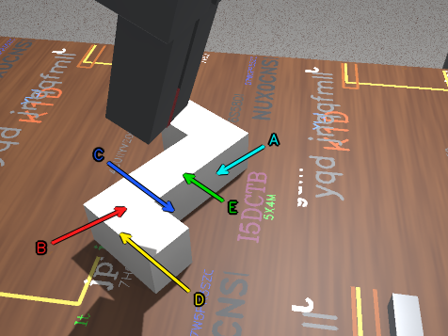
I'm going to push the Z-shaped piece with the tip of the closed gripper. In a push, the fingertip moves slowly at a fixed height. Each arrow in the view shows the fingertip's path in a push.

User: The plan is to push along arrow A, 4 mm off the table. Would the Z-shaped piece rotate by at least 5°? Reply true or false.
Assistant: false
